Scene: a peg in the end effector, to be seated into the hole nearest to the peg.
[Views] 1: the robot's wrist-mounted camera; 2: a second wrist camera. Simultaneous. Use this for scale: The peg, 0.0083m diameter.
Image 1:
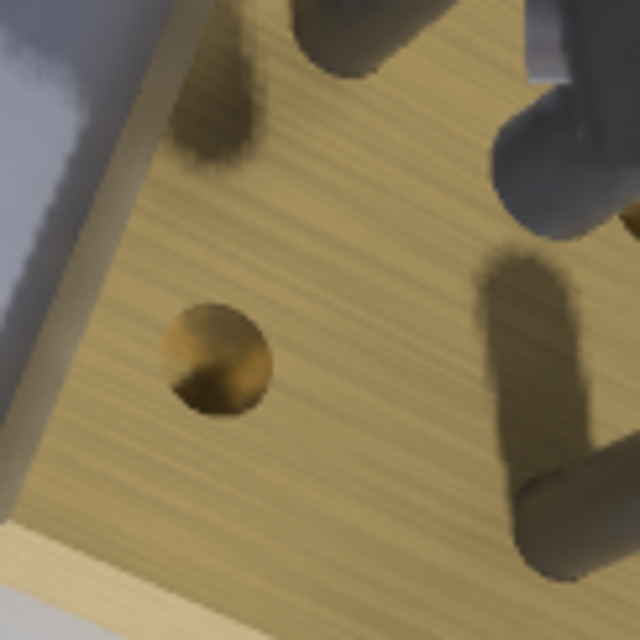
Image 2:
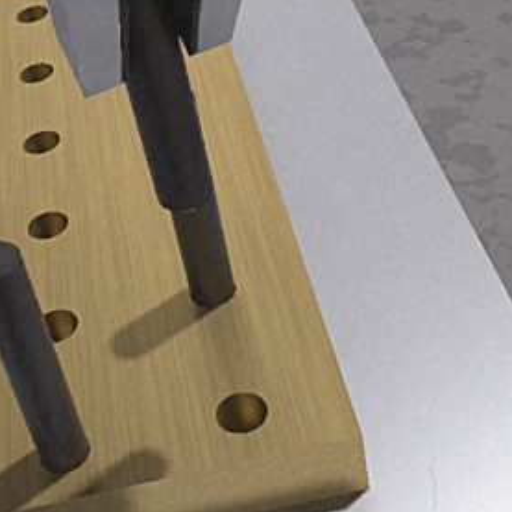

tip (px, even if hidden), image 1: (541, 181)
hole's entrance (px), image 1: (217, 360)
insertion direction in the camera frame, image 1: [-0.54, 0.26, 0.80]
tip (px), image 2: (187, 198)
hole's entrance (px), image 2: (241, 412)
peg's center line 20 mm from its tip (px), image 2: (157, 83)
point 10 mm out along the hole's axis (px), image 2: (232, 370)
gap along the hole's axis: 43.4 mm
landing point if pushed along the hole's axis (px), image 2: (234, 400)
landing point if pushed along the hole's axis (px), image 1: (254, 367)
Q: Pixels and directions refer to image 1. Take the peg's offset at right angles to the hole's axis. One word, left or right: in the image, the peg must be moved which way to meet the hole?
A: left
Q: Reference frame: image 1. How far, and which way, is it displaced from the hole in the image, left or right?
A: 2.9 mm right
